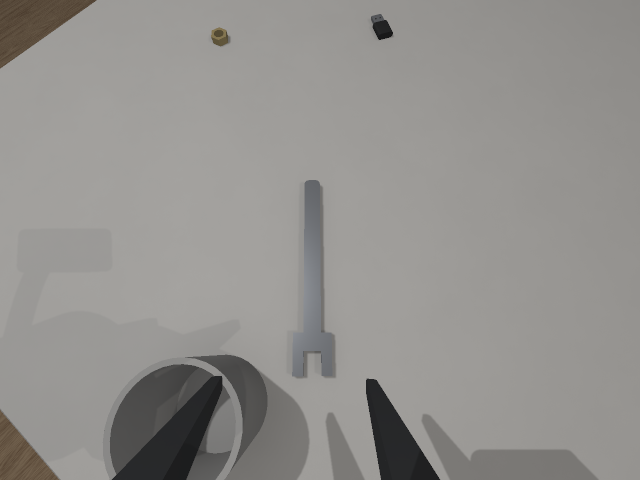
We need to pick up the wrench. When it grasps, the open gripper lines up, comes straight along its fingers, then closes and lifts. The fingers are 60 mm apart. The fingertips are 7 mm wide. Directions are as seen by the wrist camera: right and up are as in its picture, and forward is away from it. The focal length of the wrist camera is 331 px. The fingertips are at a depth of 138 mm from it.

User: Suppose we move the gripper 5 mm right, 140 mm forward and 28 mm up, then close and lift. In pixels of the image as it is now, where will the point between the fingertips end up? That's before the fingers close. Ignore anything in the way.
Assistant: (313, 277)

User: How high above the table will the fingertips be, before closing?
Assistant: 6 mm

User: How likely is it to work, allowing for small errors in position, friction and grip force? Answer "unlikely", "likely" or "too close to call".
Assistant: likely
